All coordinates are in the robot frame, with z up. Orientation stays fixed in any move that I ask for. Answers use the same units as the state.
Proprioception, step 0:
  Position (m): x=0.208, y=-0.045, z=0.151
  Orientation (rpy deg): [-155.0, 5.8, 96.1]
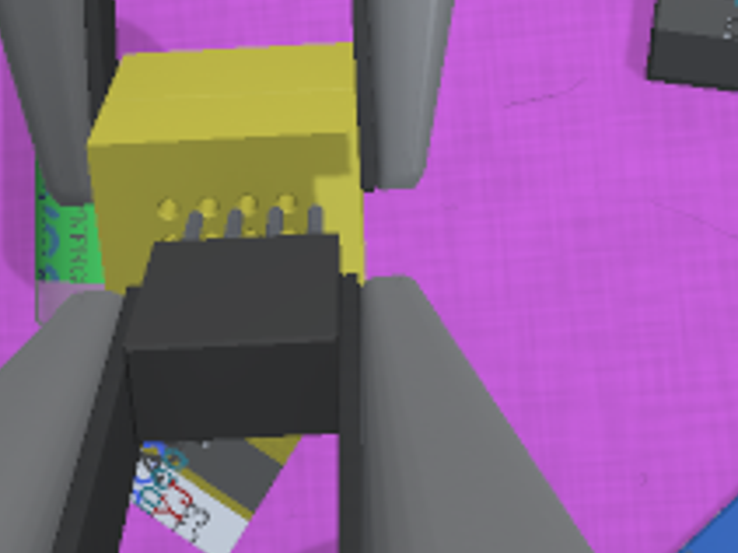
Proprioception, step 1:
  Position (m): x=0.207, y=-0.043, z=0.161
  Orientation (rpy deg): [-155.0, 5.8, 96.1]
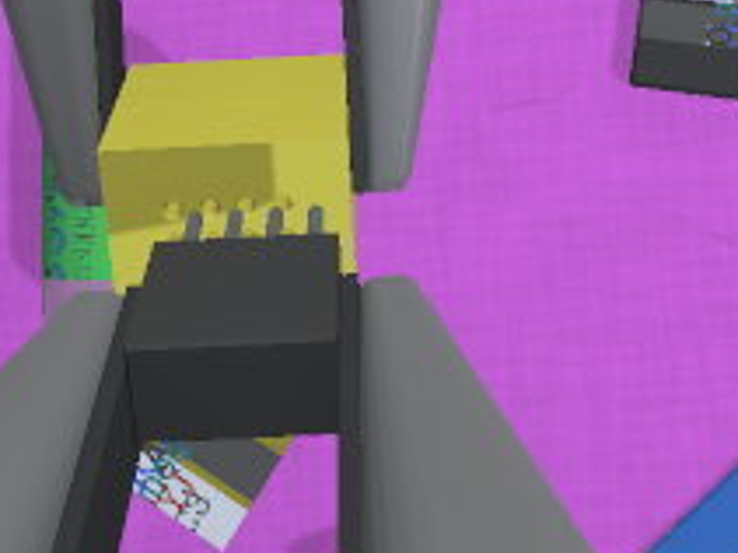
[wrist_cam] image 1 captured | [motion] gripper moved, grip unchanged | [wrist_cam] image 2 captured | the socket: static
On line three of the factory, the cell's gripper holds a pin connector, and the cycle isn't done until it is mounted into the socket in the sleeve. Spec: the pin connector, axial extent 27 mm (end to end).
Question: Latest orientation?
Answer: [-155.0, 5.8, 96.1]

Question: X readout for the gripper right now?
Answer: 0.207
